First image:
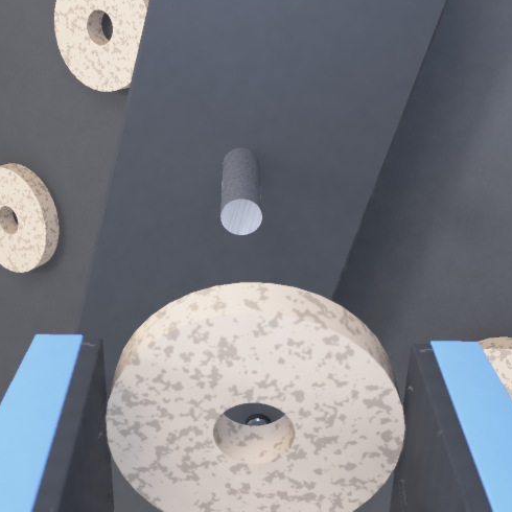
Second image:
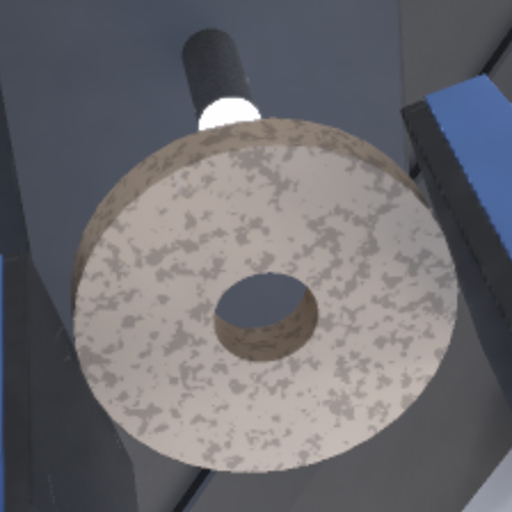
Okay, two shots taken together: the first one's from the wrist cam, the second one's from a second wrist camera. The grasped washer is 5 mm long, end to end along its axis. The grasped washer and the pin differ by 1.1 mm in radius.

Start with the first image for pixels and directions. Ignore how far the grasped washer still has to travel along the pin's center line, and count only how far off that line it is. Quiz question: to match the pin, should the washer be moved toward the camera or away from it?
Toward it

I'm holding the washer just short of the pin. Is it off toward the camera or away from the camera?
It's off away from the camera.

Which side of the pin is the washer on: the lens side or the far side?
the far side

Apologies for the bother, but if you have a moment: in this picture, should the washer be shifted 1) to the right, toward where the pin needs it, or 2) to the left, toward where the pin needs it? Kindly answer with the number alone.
2

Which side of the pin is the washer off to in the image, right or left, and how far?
Right, 1.3 mm
